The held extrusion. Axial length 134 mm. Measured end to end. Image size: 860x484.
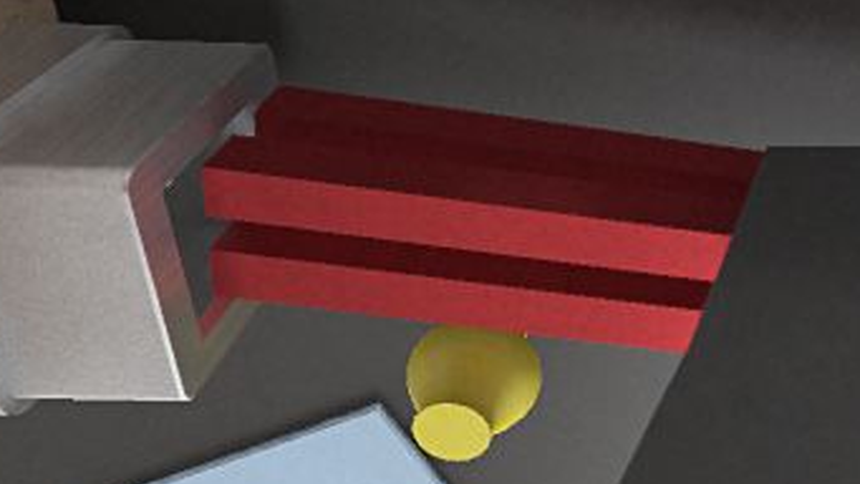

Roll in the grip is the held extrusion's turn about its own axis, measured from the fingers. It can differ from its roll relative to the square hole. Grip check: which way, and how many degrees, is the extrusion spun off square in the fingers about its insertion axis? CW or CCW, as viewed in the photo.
CCW 11°
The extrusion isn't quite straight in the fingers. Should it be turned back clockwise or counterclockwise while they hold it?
It should be turned back clockwise, 11 degrees.
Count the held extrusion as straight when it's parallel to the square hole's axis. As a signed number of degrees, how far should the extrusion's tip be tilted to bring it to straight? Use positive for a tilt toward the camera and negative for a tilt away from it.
-4°
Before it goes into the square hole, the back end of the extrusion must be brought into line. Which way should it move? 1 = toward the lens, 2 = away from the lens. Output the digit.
1
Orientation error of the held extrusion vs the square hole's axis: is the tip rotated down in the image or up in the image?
Up
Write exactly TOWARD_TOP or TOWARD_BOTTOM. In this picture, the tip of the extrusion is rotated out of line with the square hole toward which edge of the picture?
TOWARD_TOP
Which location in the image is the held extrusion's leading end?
[248, 186]
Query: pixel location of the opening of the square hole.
[231, 212]
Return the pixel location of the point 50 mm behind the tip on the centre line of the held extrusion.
[621, 234]
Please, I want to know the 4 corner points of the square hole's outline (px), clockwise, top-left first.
[255, 107], [281, 227], [206, 325], [171, 193]
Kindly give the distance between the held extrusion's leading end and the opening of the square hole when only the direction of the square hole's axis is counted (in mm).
2.0 mm
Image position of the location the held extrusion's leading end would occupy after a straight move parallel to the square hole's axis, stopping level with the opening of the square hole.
[233, 185]
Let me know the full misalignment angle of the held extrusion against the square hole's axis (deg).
7 deg
